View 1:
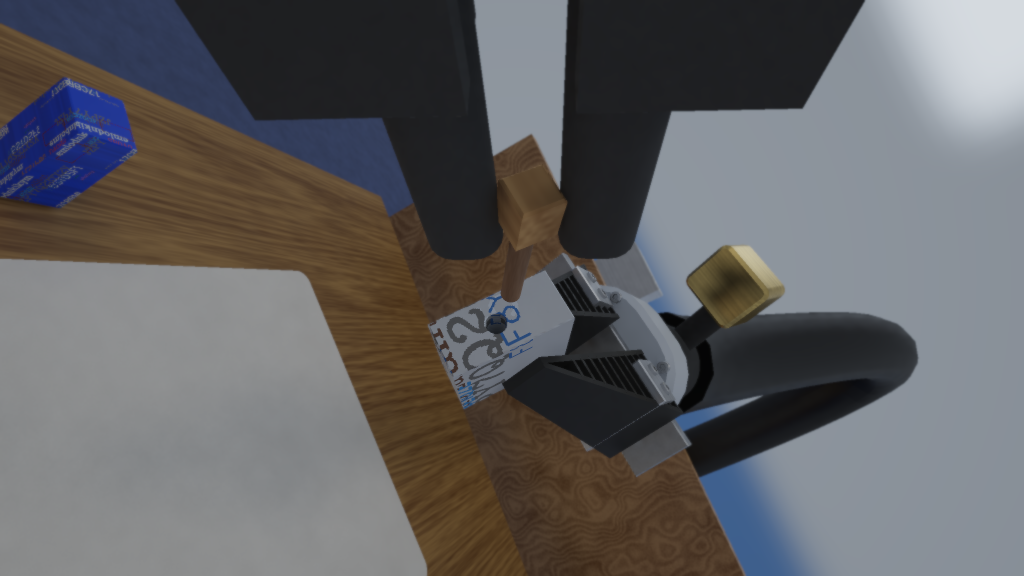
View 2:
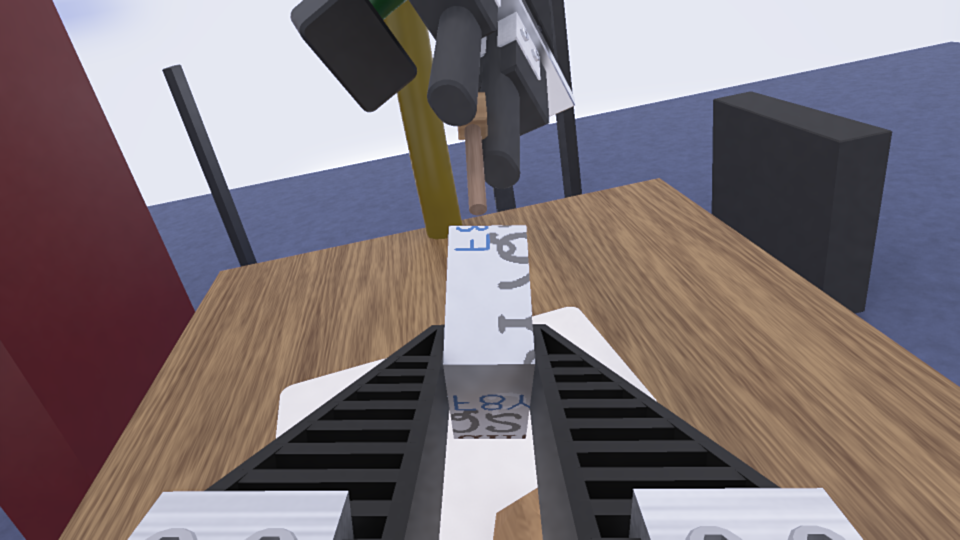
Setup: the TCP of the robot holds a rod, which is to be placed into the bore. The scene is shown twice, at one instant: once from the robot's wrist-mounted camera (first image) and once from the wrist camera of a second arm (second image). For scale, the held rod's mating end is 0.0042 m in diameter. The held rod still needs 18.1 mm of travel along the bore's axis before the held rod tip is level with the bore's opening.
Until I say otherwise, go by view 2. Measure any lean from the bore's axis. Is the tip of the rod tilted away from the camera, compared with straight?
Yes
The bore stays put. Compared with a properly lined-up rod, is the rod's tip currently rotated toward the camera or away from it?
The tip is rotated 4° away from the camera.
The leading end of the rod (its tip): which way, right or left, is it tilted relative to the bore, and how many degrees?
Right, 3°
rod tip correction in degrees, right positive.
-3
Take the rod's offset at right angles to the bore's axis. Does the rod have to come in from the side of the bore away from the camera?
No
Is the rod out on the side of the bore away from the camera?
No
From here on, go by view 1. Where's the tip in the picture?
x=510, y=293
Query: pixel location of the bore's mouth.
x=496, y=323
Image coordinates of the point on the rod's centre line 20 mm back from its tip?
x=520, y=245
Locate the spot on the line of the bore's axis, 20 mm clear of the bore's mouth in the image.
x=493, y=286
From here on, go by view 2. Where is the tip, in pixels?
x=478, y=209
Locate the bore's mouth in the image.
x=488, y=278
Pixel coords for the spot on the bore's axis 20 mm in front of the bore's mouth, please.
x=487, y=211
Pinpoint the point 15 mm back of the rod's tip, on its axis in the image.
x=474, y=162
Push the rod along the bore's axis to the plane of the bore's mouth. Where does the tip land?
x=477, y=271
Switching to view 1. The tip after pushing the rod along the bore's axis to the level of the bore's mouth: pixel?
x=510, y=325
